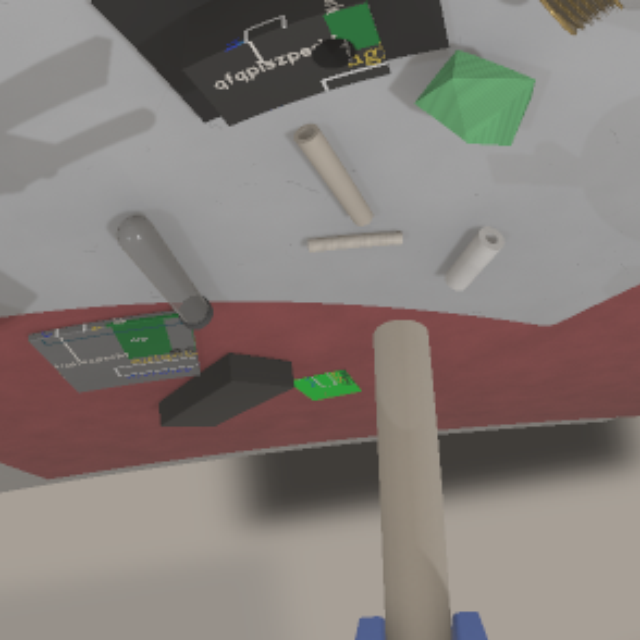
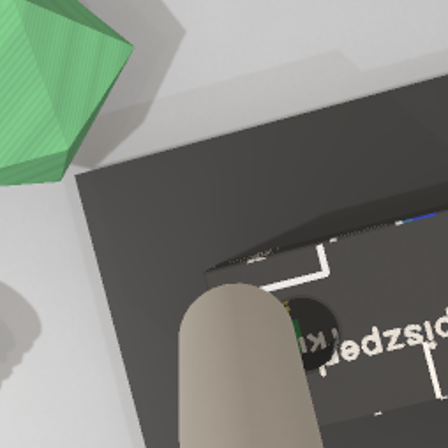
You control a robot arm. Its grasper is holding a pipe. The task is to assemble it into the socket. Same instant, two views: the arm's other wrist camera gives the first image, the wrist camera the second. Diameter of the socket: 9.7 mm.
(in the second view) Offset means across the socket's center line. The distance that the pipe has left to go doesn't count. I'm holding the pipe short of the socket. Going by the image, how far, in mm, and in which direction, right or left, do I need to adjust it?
3.2 mm, right
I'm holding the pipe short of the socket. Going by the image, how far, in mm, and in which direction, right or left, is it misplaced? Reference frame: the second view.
3.2 mm, left
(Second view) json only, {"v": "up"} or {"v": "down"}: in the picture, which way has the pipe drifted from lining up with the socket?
{"v": "up"}
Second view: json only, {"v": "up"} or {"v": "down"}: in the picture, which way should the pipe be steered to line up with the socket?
{"v": "down"}
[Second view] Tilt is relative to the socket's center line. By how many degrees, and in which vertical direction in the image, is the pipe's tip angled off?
13° up
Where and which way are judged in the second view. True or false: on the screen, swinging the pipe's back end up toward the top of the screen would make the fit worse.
False
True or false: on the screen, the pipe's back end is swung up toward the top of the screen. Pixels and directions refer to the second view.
False
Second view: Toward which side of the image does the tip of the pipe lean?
Left
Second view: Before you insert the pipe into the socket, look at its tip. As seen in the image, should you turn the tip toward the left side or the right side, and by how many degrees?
The right side, 7 degrees
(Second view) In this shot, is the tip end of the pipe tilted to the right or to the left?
It's tilted to the left.
